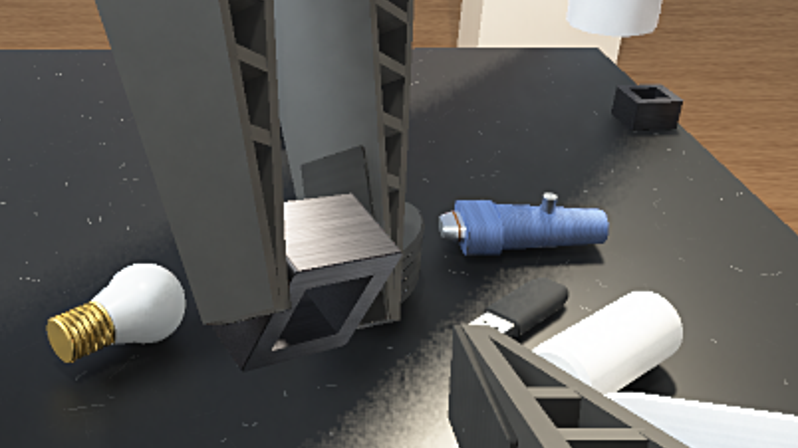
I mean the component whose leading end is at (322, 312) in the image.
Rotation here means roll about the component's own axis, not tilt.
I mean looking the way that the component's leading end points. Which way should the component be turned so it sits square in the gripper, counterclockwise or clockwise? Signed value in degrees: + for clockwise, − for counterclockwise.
-21

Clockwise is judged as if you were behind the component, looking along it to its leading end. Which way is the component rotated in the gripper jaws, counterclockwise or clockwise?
clockwise

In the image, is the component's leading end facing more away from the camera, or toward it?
toward
